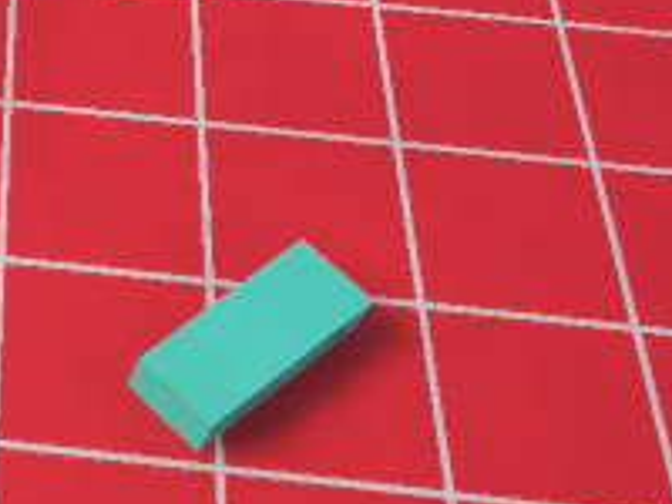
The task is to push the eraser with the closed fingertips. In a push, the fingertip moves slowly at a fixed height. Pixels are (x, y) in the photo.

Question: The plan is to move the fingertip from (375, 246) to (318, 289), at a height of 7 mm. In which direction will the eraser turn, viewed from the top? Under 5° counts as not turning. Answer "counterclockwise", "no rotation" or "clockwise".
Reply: no rotation

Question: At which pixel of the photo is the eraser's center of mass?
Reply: (250, 342)

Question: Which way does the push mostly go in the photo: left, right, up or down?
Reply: left
